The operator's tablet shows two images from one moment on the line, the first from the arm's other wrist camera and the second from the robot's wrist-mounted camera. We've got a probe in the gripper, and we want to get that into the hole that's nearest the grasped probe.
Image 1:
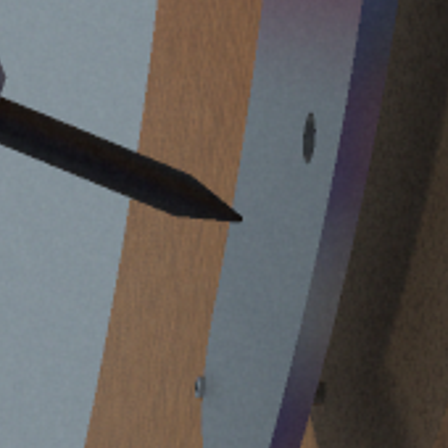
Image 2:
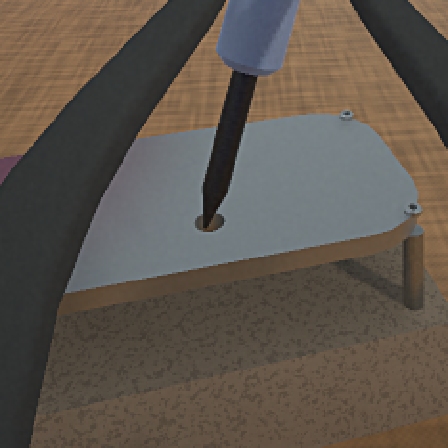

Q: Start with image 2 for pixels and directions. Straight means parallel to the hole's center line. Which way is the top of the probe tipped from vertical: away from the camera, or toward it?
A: away
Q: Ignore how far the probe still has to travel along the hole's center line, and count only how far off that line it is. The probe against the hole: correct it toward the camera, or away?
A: away
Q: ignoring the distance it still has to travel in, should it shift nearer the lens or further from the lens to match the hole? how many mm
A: further from the lens, 19 mm
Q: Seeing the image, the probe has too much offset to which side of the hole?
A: The left
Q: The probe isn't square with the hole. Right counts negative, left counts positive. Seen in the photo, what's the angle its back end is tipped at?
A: -17°
